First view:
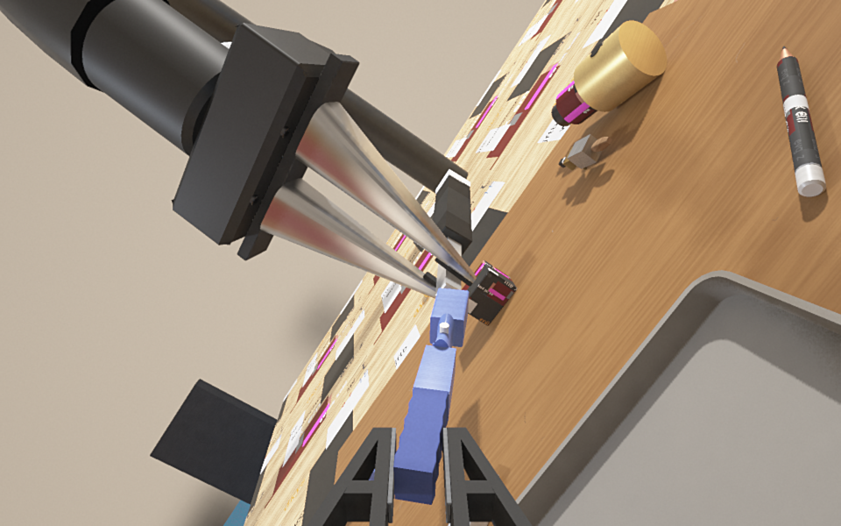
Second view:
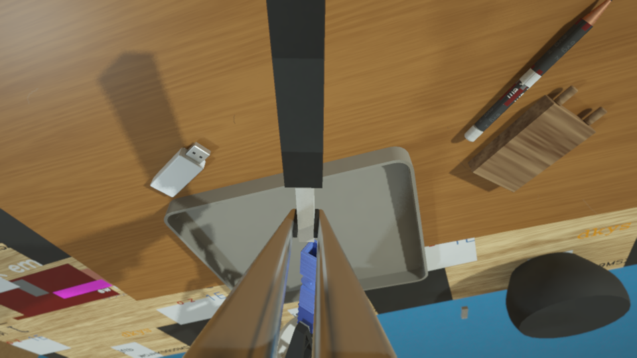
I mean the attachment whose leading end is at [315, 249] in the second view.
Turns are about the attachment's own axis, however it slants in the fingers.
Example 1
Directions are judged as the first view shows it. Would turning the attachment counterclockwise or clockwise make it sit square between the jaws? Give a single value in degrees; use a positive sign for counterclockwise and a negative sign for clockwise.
0.0
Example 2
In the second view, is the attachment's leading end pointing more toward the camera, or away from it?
Toward
